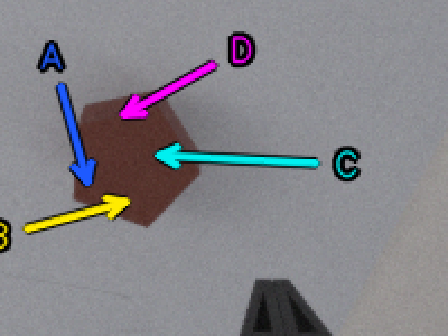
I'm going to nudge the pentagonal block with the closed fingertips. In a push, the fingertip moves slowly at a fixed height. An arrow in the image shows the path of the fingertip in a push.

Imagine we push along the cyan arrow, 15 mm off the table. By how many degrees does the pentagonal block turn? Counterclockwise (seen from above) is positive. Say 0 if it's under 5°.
0
